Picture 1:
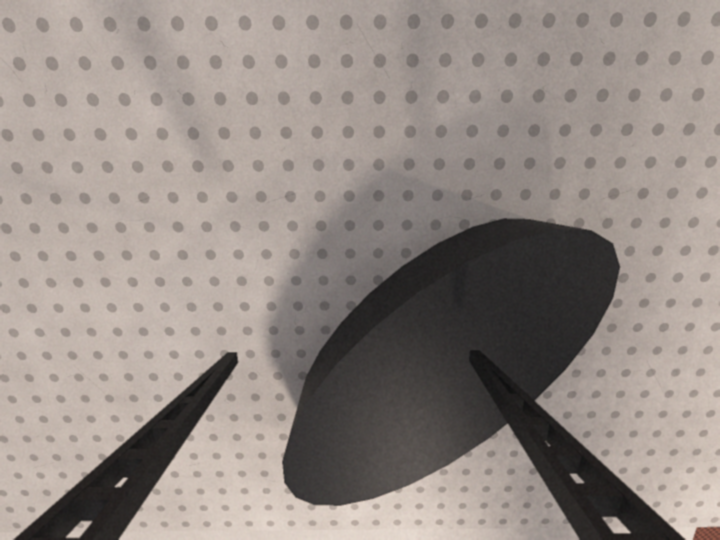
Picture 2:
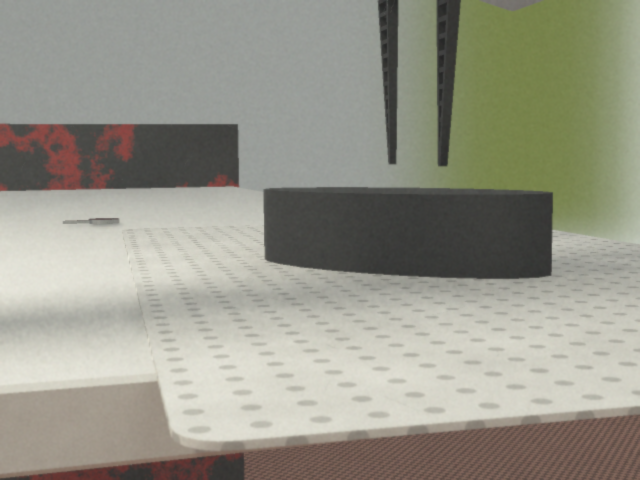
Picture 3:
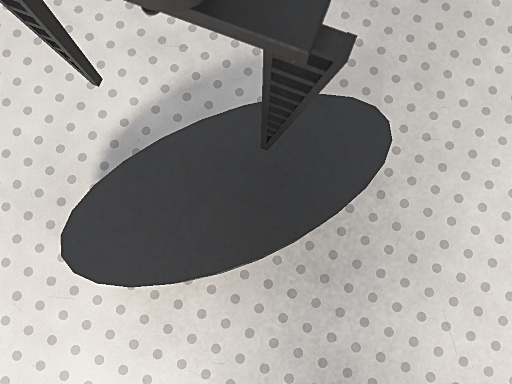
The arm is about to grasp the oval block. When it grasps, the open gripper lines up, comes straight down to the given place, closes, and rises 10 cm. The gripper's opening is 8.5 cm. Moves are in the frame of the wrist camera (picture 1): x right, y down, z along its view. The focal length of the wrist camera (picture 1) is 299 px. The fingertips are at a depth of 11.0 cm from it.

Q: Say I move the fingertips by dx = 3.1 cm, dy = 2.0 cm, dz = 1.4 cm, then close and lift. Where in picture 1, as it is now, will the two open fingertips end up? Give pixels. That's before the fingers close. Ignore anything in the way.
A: (326, 396) and (532, 394)

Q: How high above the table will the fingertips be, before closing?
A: 4.8 cm

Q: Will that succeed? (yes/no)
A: no

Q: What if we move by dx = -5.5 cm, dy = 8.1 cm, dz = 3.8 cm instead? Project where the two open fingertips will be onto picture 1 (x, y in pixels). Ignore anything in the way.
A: (159, 497) and (330, 496)

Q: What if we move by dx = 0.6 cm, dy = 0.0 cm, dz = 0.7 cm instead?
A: (261, 352) and (478, 350)

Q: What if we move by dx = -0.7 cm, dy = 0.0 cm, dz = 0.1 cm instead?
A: (219, 356) and (449, 354)

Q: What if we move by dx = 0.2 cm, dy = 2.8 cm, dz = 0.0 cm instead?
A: (243, 434) and (474, 432)

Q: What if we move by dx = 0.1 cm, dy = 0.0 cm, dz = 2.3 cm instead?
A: (261, 342) and (452, 340)

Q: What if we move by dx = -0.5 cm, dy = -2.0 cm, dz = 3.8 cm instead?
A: (258, 294) and (431, 292)
